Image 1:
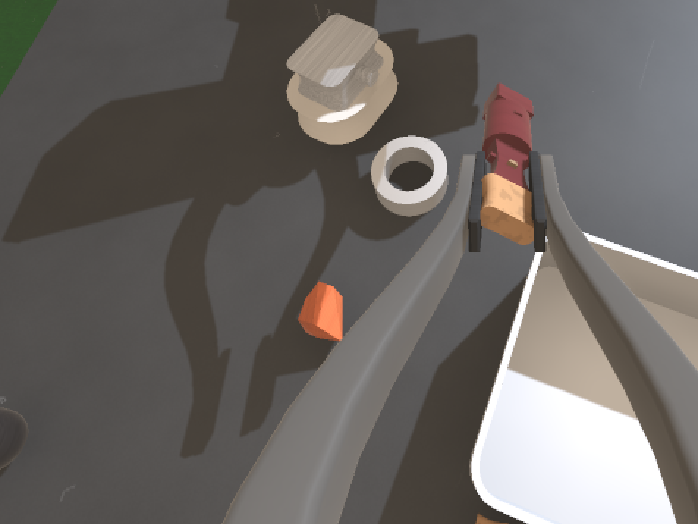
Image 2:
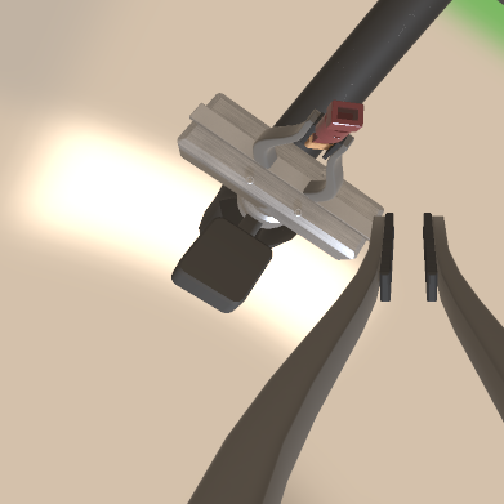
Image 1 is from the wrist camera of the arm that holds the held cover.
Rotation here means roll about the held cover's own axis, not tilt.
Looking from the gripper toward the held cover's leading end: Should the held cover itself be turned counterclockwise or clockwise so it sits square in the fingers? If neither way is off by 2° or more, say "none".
Counterclockwise

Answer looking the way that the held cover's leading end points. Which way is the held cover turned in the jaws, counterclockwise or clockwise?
Clockwise
